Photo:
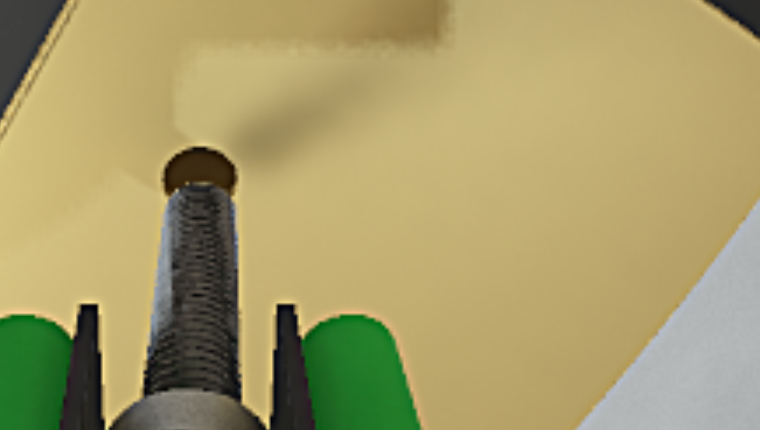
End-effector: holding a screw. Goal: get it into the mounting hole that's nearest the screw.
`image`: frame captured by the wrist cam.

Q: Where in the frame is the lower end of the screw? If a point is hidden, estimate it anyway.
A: [200, 213]
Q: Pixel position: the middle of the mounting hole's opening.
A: [199, 180]
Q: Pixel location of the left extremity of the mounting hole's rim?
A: [161, 181]
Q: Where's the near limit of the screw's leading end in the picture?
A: [199, 181]
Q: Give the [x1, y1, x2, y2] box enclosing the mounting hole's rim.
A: [162, 147, 237, 213]
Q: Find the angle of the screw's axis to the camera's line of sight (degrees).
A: 25
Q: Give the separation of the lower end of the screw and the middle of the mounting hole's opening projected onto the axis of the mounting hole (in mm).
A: 8.1
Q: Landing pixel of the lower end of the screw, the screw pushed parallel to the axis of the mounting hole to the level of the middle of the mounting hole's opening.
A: [199, 179]
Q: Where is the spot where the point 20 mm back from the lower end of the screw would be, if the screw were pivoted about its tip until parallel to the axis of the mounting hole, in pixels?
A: [202, 316]
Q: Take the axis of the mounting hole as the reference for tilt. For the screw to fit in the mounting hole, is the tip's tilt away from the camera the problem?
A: Yes
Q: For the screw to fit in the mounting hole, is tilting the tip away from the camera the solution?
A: No
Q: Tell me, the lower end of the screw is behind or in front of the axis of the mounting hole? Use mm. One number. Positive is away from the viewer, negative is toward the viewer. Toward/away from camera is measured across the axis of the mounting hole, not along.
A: -0.1
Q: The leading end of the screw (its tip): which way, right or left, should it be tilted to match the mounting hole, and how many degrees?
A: Left, 2°
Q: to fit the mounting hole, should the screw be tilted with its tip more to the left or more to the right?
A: left
